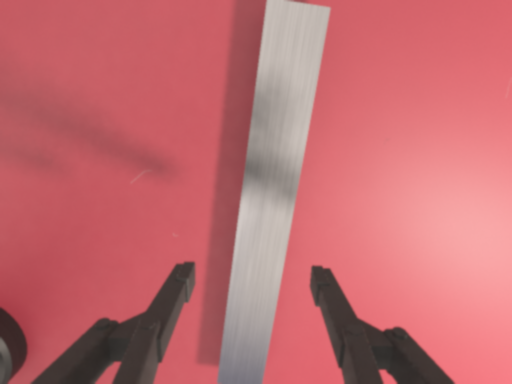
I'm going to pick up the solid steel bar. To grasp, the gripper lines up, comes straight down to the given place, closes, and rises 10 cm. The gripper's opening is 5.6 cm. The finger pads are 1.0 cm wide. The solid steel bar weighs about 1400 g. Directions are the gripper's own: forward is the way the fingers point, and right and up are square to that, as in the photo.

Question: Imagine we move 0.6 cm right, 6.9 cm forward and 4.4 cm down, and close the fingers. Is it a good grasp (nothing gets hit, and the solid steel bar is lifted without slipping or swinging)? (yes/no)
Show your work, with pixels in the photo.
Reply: Open fingertips: [223, 276] and [298, 279]
Their height above the table: 1.1 cm
Way in: clear.
The fingers overlap it by 0.7 cm from their tips.
Width at the pads: 3.7 cm
Once gripped, the pads press on it about 5° from head-on.
Weight: about 1400 g
Center of mass: [263, 223], 4.4 cm horizontally from the middle of where it's gripped
That's more twist than the pads can resist.
Answer: no

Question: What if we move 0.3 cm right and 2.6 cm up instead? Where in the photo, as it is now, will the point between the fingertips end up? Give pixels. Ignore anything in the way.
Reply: [260, 225]

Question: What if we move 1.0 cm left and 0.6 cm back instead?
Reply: [231, 280]

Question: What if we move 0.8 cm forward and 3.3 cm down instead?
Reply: [251, 320]

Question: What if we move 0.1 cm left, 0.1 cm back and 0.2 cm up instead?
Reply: [250, 272]
